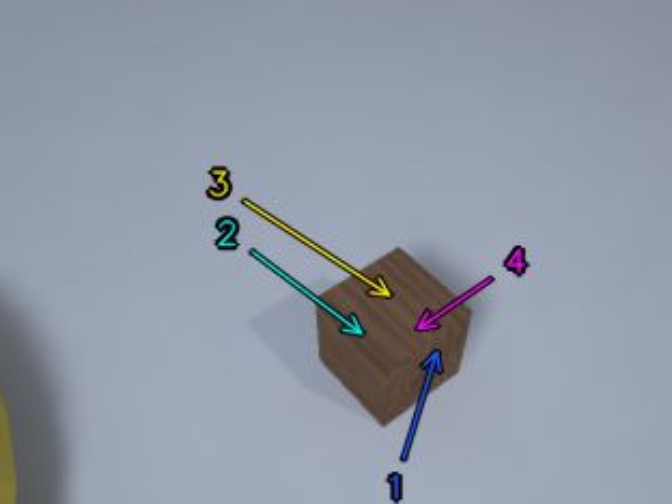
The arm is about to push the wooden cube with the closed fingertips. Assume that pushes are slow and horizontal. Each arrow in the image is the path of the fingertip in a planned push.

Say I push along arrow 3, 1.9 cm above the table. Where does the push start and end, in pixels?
From [244, 201] to [388, 294]

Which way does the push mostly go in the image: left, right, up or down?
right

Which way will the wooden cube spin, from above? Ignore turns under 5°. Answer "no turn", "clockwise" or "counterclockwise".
clockwise
